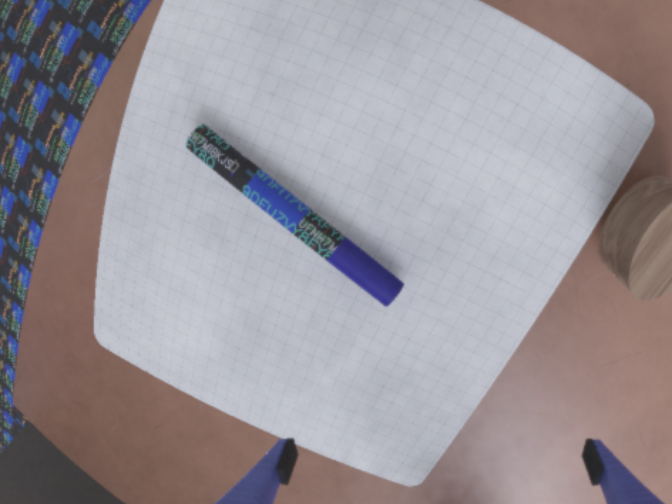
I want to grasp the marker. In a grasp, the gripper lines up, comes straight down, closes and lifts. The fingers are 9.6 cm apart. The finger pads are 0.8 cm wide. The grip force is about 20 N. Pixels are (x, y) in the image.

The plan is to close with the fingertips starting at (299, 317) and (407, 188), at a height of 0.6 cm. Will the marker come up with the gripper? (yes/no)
yes
